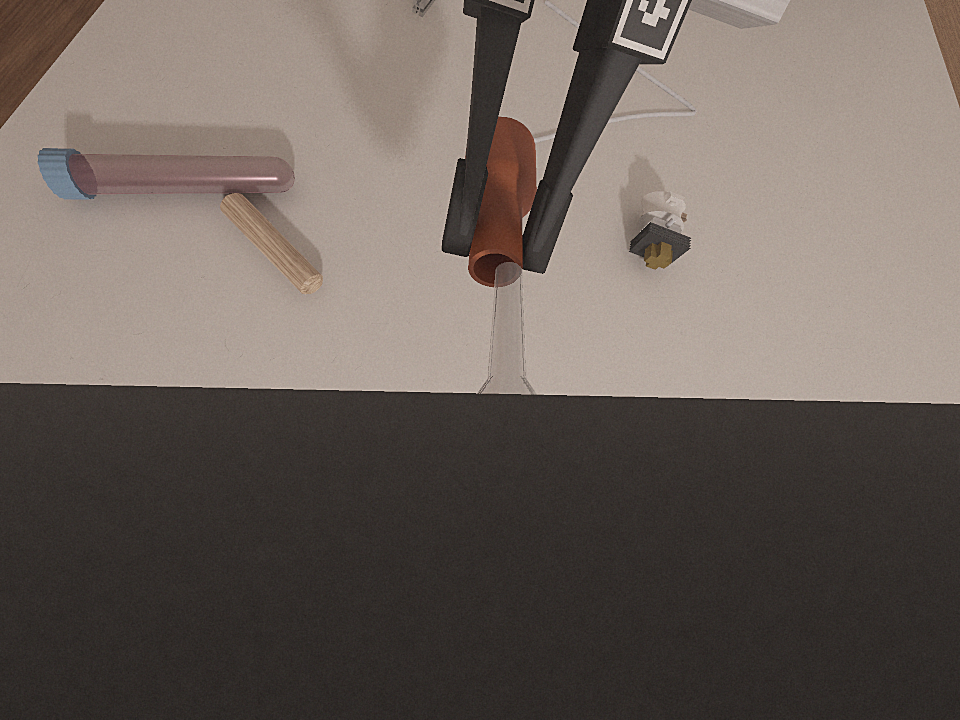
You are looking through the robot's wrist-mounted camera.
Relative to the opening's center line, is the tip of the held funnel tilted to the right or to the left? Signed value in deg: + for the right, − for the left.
0
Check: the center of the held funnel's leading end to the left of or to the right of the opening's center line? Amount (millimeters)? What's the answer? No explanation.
5.2 mm right
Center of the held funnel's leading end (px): [508, 271]
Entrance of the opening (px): [495, 269]
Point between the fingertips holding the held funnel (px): [506, 418]
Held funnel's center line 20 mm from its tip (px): [508, 314]
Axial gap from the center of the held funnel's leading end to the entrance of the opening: 1.1 mm
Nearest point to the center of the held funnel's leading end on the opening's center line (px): [494, 271]
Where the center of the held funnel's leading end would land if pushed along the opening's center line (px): [508, 269]
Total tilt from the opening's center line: 0 degrees
